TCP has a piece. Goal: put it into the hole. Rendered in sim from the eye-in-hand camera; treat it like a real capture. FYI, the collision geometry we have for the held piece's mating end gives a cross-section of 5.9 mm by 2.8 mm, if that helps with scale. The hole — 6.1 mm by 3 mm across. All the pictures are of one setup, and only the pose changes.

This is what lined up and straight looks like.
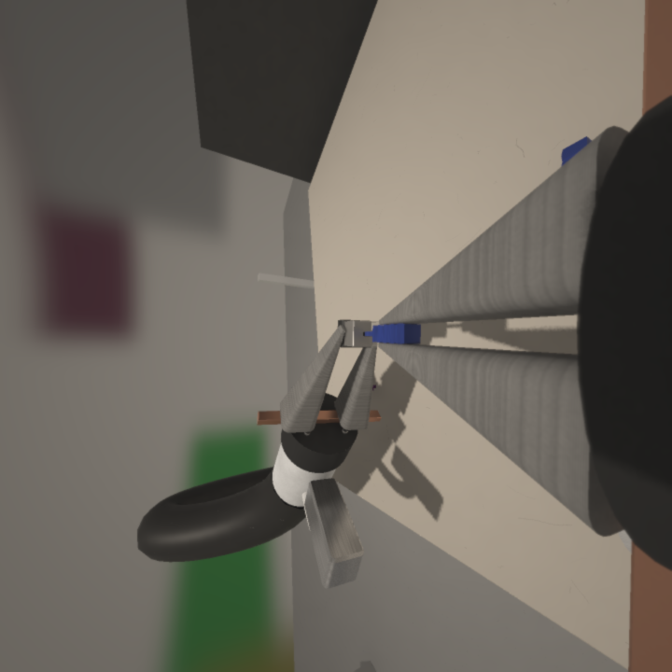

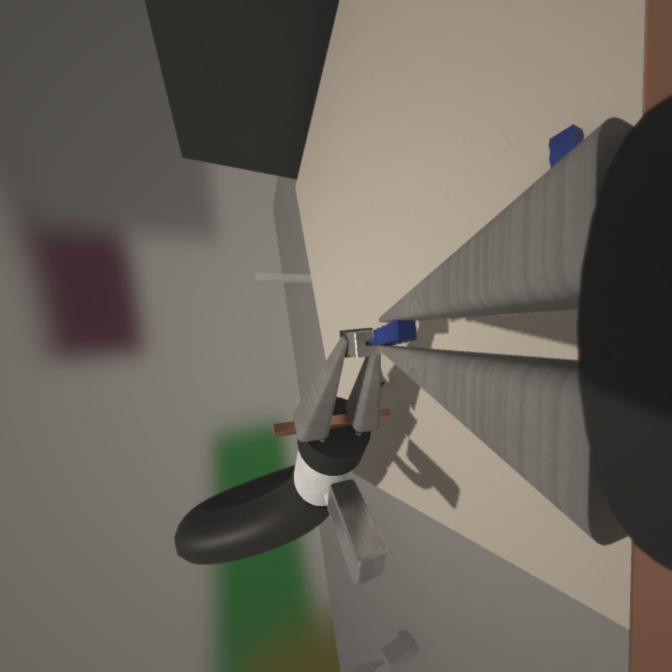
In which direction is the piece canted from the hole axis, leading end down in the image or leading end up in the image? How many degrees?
Down, 8°
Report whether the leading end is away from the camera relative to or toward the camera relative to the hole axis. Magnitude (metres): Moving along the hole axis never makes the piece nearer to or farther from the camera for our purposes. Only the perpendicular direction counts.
Toward, 0.0002 m
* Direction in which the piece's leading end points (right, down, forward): [-0.20, 0.14, 0.97]
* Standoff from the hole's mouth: 0.0048 m

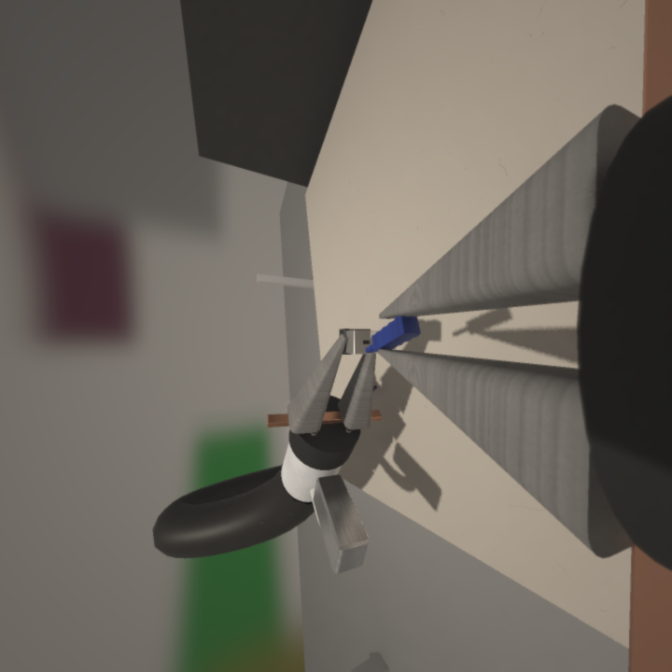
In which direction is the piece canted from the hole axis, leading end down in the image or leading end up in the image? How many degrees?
Down, 20°
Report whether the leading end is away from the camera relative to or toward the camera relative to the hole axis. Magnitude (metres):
Toward, 0.0054 m
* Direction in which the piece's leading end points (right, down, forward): [-0.30, 0.33, 0.89]
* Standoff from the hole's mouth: 0.0157 m

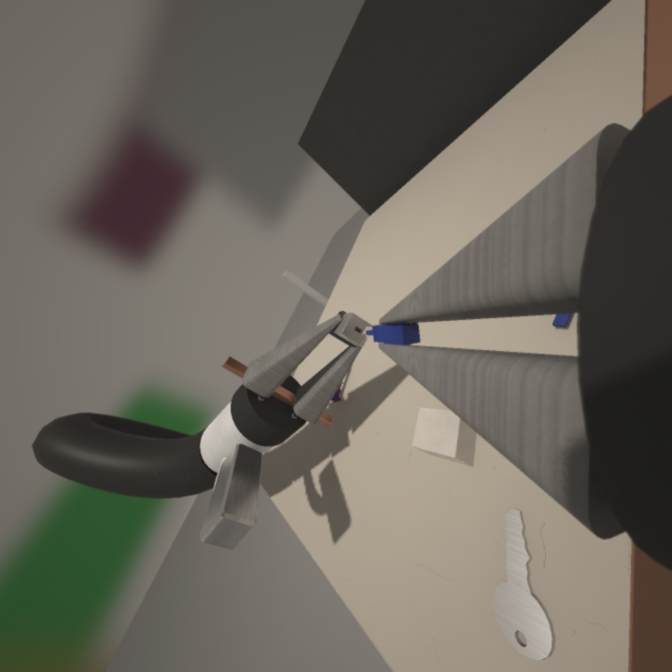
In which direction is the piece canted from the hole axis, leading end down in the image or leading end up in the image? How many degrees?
0°
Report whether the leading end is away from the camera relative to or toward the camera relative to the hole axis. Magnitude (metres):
Away, 0.0010 m
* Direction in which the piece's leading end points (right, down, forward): [-0.28, -0.04, 0.96]
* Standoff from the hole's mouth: 0.0153 m

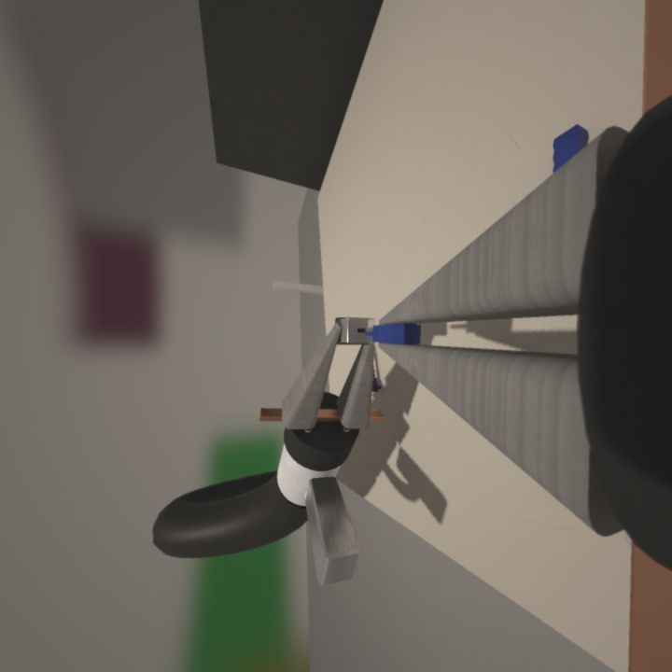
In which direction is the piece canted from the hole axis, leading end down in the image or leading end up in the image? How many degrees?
Up, 2°
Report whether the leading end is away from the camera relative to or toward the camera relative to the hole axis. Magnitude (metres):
Away, 0.0025 m
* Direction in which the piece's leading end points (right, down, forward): [-0.31, -0.01, 0.95]
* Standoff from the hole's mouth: 0.0050 m

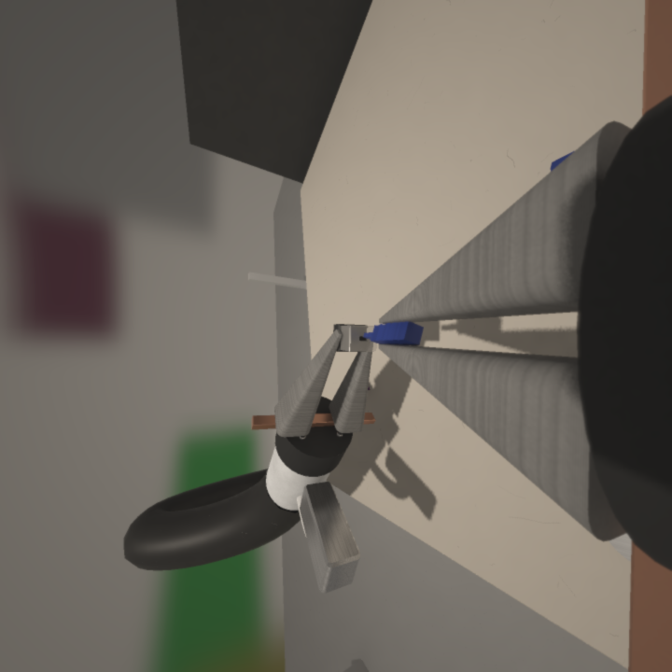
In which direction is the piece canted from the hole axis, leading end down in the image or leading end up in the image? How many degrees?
Down, 3°
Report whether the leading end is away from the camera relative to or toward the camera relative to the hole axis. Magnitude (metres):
Away, 0.0007 m
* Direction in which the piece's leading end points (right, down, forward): [-0.35, 0.04, 0.93]
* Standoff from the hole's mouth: 0.0039 m
